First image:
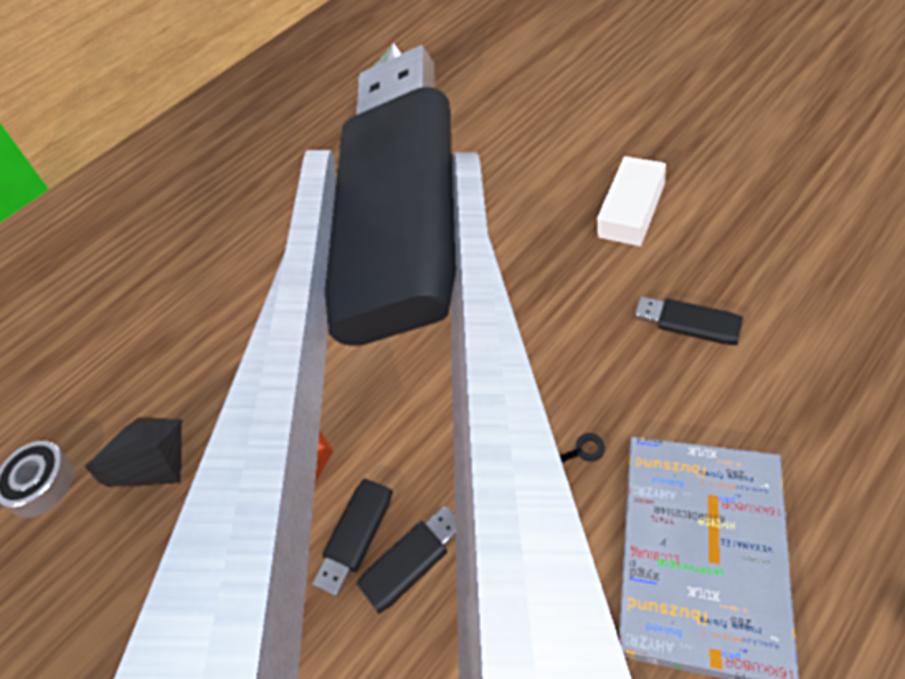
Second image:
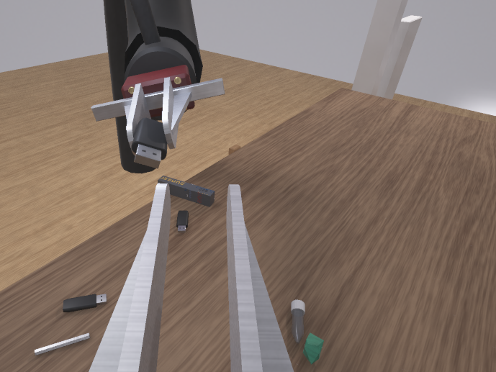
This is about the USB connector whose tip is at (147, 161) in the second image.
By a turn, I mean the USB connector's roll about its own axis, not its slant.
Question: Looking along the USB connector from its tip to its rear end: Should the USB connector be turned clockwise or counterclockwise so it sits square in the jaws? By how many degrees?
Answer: 31 degrees counterclockwise
